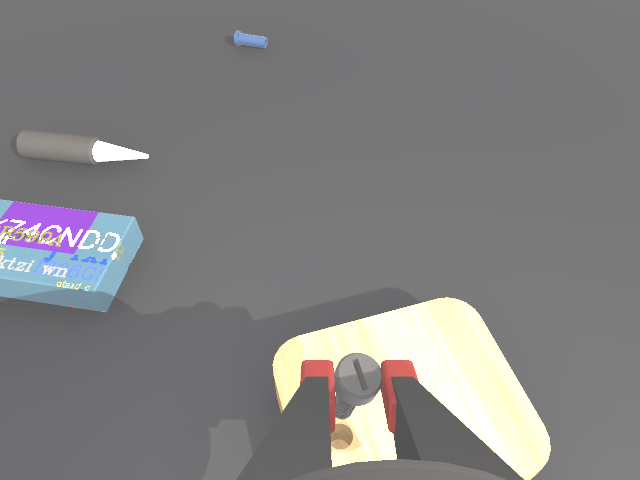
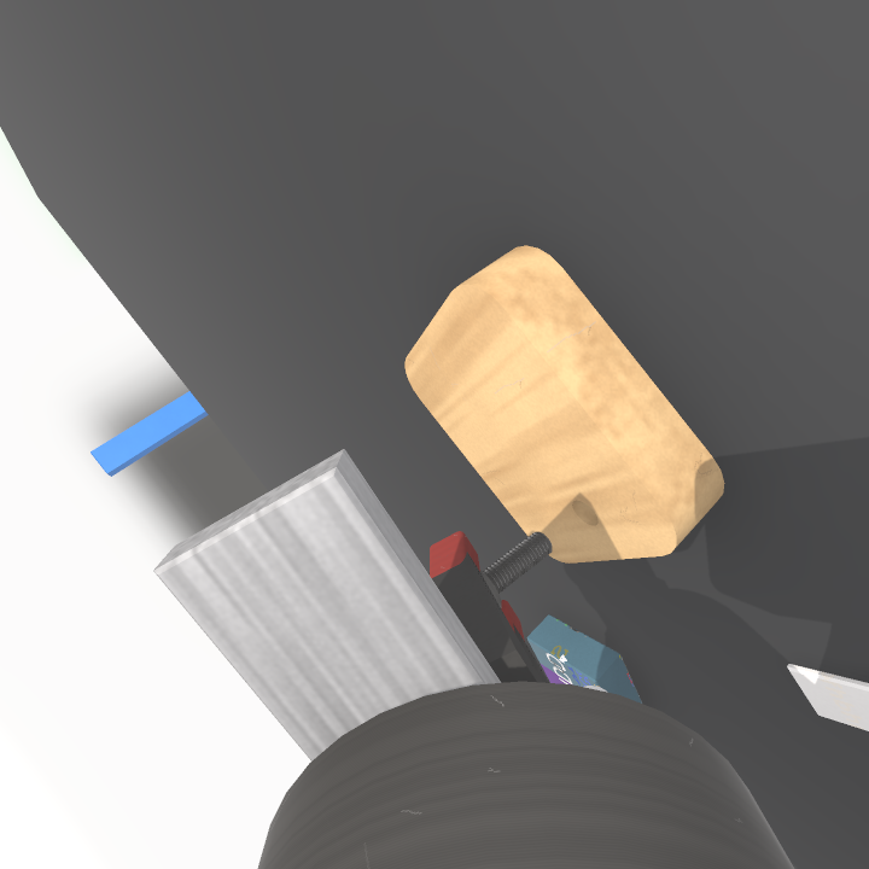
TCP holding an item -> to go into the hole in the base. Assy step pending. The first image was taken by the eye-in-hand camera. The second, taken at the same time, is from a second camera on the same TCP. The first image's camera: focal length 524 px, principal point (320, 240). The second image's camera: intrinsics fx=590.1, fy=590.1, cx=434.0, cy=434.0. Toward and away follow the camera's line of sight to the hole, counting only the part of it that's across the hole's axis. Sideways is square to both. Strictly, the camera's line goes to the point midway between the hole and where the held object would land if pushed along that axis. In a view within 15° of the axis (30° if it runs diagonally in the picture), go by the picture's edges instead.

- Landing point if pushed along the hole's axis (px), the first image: (340, 424)
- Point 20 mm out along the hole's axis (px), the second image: (527, 570)
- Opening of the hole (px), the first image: (340, 436)
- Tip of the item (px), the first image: (341, 408)

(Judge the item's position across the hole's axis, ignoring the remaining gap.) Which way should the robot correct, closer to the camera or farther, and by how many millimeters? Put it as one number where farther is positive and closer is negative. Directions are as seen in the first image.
-3 mm

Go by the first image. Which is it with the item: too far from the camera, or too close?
Too far from the camera, 3 mm.
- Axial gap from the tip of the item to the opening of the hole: 11 mm
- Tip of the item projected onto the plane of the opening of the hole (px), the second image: (575, 511)
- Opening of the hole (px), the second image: (585, 513)
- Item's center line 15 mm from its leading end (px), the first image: (352, 388)

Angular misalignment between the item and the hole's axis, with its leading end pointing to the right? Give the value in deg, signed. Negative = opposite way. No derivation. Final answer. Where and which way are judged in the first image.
-9
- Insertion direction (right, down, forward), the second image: [0.73, -0.57, 0.38]
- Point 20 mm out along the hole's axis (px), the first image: (342, 408)
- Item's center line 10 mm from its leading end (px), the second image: (512, 565)

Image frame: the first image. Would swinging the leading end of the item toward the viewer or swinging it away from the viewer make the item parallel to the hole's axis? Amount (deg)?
2° toward
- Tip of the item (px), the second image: (543, 541)

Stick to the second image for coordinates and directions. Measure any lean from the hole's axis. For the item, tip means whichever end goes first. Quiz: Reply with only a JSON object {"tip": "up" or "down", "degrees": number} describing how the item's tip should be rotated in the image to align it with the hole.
{"tip": "up", "degrees": 6}

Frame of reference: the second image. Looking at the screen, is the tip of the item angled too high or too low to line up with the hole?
Too low

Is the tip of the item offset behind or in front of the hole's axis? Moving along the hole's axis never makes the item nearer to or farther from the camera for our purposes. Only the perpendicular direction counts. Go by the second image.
Behind
